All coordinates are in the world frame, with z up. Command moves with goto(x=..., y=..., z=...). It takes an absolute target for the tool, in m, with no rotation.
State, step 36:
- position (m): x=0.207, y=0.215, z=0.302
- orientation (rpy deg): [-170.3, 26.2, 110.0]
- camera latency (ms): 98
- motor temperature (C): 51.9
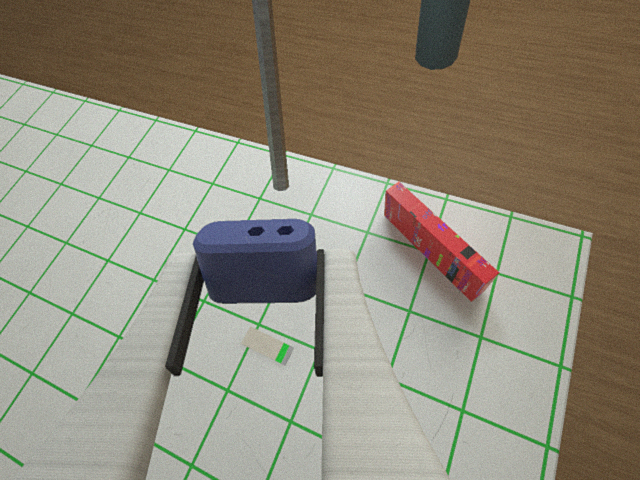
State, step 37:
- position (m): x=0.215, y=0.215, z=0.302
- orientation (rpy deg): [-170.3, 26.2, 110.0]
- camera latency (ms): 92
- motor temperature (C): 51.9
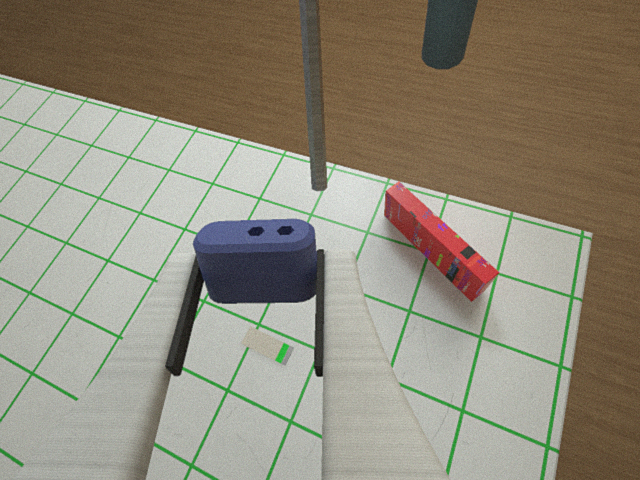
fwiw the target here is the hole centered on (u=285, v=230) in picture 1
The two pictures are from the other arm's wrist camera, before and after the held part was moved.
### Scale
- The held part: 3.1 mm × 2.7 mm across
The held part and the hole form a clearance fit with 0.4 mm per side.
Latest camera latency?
92 ms
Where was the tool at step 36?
x=0.207, y=0.215, z=0.302
